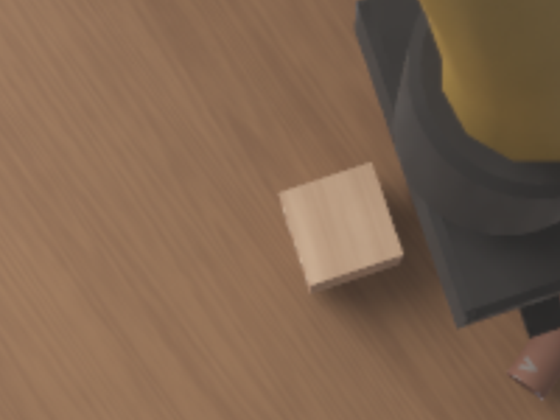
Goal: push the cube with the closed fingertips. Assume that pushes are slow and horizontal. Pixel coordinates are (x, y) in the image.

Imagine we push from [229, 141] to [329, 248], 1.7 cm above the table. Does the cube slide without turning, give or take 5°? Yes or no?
No
